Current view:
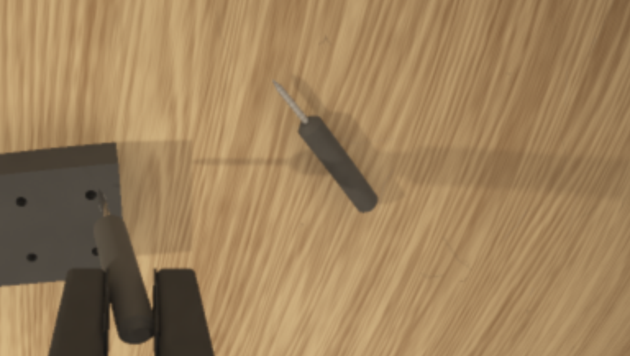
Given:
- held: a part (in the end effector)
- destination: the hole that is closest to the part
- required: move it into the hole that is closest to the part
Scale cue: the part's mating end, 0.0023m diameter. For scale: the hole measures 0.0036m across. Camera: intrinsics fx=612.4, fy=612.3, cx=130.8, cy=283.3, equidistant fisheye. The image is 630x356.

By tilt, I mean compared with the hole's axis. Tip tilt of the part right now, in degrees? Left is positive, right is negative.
+6°

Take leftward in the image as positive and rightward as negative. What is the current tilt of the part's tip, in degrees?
6°

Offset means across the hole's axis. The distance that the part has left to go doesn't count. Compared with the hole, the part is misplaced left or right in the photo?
Right

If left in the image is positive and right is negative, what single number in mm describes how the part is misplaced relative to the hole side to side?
-2.5 mm

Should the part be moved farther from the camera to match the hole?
Yes
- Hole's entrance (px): (90, 195)
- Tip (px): (99, 190)
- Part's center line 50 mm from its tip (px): (128, 298)
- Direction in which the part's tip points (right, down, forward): [-0.18, -0.62, 0.76]
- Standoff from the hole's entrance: 2.4 mm
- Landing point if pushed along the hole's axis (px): (98, 186)
